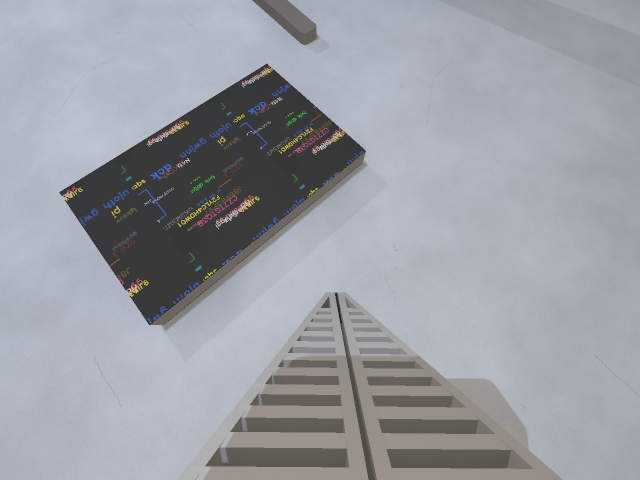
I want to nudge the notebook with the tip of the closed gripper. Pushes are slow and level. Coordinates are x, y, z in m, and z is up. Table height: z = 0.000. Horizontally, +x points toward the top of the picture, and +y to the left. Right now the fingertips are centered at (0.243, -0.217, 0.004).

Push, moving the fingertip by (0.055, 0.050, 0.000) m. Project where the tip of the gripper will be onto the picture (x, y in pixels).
(249, 207)

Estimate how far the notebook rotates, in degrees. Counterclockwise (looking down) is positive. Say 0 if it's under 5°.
0
